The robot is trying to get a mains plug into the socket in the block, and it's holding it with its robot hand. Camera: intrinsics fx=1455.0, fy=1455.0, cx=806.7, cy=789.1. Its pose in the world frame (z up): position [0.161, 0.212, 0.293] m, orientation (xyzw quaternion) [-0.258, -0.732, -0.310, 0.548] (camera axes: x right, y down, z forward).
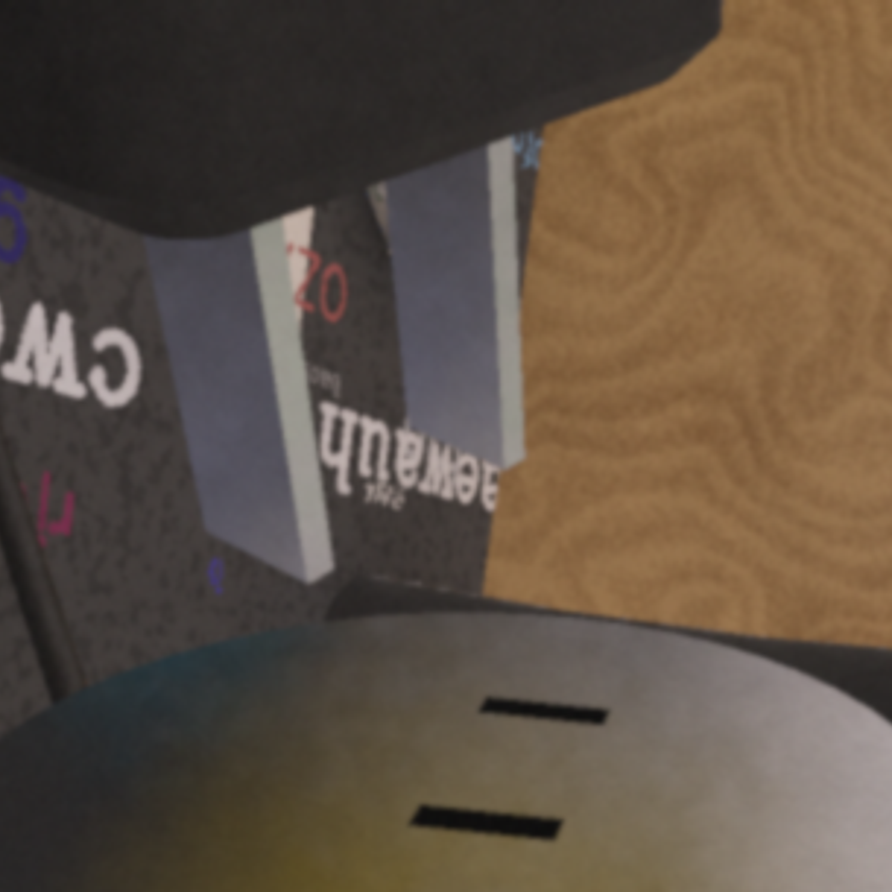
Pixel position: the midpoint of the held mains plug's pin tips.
[374, 499]

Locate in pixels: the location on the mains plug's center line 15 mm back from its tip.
[336, 177]

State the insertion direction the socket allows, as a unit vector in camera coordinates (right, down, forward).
[-0.09, 0.88, 0.47]

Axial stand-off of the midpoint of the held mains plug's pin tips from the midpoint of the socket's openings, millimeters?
13 mm

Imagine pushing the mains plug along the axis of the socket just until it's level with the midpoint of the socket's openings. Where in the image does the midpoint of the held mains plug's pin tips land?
[386, 743]

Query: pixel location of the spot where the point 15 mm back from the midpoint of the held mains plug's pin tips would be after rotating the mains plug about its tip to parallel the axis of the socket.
[356, 156]

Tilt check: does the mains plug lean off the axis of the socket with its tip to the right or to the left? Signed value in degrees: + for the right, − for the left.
2.6

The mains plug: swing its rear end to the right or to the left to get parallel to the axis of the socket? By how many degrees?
2.6° right

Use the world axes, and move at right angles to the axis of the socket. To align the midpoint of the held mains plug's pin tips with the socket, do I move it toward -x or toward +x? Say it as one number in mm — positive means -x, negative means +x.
1

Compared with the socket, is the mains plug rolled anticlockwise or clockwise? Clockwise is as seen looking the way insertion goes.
clockwise

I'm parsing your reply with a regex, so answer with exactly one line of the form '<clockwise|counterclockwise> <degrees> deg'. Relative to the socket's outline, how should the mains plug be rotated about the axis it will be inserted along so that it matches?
counterclockwise 27.8 deg

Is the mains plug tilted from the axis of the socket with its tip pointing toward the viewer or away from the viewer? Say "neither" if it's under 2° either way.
away

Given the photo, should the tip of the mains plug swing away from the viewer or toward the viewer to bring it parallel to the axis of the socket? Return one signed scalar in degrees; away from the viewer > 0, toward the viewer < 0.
-14.1

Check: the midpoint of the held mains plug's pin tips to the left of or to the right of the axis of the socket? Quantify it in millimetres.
7 mm left

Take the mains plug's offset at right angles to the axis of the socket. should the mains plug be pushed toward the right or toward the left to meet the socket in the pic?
toward the right

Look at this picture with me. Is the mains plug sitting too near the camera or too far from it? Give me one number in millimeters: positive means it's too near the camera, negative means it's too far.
-2 mm

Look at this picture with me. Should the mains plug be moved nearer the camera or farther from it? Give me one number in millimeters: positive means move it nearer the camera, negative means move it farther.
+2 mm

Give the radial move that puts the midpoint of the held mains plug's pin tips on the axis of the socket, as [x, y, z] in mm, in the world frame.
[-0.7, 0.5, 6.9]

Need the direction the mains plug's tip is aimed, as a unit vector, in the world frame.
[0.12, 0.99, -0.10]
